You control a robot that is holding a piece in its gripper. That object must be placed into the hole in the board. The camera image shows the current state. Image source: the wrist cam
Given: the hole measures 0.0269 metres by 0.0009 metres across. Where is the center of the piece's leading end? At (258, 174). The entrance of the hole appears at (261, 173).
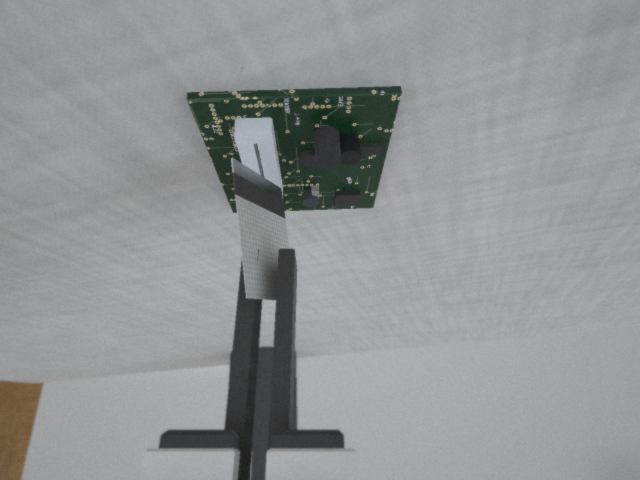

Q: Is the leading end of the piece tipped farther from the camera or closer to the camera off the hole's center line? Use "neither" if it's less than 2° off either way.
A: closer
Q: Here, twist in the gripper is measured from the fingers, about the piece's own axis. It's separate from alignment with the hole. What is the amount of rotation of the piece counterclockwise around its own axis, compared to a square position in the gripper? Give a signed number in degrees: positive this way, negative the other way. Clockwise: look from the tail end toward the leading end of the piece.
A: 22.3
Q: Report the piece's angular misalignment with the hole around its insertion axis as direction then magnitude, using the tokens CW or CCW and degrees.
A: CCW 23.4
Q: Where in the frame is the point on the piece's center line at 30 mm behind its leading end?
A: (271, 279)
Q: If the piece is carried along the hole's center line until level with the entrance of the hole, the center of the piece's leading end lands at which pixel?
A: (258, 166)
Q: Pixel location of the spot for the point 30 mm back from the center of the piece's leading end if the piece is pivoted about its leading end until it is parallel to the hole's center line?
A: (256, 276)
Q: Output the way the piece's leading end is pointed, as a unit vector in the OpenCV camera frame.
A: [-0.15, -0.96, 0.25]
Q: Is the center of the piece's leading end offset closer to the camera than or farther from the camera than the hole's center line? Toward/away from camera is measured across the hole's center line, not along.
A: closer
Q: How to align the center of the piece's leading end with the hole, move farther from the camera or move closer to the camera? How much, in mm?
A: farther, 3.6 mm
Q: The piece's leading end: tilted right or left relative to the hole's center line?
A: left
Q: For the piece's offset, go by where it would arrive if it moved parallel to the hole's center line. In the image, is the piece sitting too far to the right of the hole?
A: No
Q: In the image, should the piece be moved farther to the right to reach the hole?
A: Yes
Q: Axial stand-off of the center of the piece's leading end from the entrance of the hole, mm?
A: 2.9 mm
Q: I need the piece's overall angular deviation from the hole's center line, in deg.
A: 12.0°
